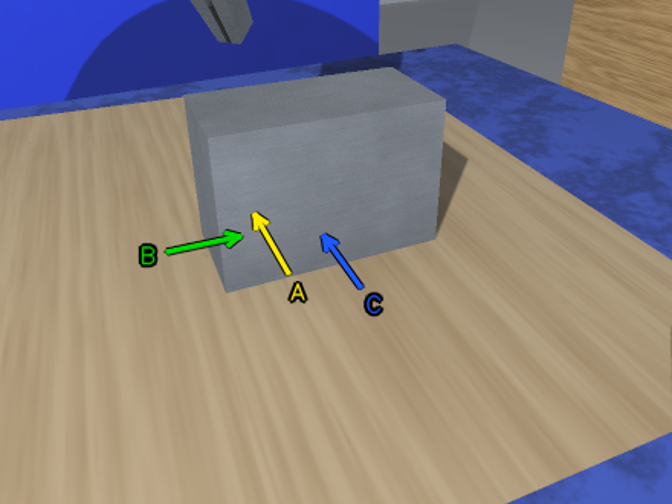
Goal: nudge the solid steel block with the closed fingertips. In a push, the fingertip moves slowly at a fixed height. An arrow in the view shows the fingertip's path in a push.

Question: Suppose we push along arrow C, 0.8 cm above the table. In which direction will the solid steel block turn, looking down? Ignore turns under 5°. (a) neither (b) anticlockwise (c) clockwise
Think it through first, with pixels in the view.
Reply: The push goes from (360, 287) to (324, 236).
In the view, it goes mostly up.
The center of mass is at (315, 170). Projected to the push's height, it's at (317, 223).
The push's line passes through the center of mass.
Pushing up, through the center of mass, slides it with almost no turn.
Answer: a
